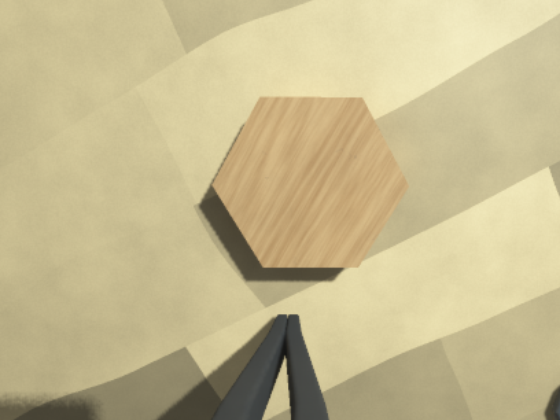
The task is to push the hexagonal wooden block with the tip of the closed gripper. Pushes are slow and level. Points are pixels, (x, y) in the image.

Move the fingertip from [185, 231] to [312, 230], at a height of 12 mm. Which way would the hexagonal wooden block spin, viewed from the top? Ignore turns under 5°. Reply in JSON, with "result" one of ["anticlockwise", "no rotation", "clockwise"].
{"result": "anticlockwise"}
